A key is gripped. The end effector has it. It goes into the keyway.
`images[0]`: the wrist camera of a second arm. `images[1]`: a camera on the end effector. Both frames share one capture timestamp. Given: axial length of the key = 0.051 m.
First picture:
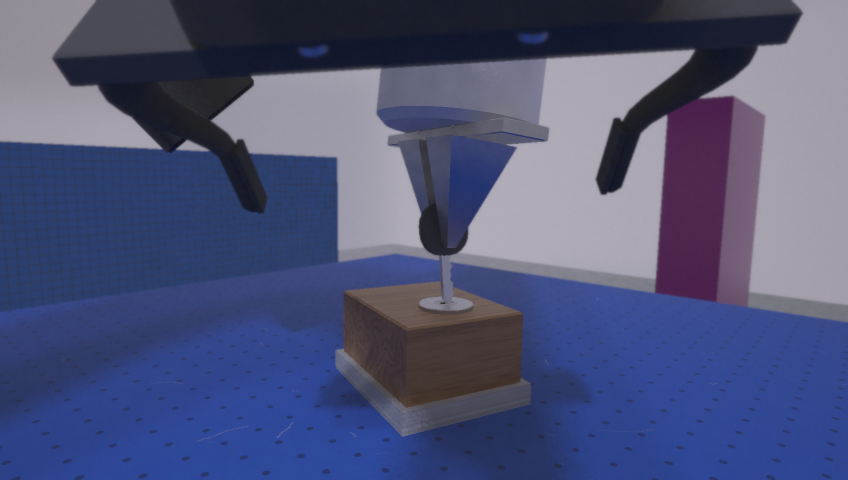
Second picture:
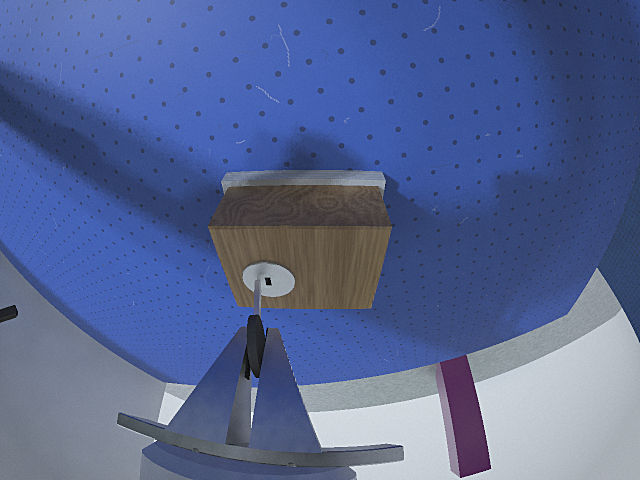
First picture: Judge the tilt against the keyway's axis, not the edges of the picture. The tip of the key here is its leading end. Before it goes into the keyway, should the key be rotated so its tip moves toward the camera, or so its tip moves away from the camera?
It should be rotated so its tip moves away from the camera.
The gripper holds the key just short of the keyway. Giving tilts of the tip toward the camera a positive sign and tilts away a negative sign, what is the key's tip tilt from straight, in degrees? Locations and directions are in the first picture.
+7°
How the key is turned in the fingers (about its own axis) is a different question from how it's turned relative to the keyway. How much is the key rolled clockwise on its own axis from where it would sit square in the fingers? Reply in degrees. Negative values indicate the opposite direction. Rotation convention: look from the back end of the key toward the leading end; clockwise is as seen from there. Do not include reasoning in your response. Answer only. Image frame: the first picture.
0
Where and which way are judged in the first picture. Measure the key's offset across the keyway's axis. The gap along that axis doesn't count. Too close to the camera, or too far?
Too close.
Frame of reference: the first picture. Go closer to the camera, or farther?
Farther.
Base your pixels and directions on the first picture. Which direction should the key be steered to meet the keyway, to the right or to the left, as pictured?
It should be steered to the left.
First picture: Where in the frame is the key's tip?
(448,303)
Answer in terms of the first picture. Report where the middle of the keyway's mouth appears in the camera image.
(445,302)
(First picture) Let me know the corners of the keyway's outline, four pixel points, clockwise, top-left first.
(438,302), (449,301), (452,302), (441,304)
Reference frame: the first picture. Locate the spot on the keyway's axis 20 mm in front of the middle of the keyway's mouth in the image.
(446,264)
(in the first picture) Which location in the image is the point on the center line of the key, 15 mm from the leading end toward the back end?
(446,273)
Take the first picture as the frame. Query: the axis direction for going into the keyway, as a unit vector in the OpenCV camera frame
[-0.01, 0.99, 0.12]
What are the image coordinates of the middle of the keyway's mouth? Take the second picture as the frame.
(268,281)
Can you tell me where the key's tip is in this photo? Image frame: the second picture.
(258,280)
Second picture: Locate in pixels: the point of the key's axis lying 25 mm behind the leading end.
(257,322)
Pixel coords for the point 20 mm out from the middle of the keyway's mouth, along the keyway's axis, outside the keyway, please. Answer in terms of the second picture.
(262,314)
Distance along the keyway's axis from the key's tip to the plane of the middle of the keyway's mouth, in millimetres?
1.0 mm
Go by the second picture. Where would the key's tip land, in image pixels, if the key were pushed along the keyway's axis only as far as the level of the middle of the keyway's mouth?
(258,279)
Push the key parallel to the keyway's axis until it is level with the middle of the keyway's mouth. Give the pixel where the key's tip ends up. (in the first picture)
(448,305)
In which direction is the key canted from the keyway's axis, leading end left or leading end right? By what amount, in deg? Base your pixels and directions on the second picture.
8° left
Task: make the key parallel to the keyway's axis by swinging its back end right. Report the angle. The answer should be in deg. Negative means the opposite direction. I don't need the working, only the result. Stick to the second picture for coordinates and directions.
-8
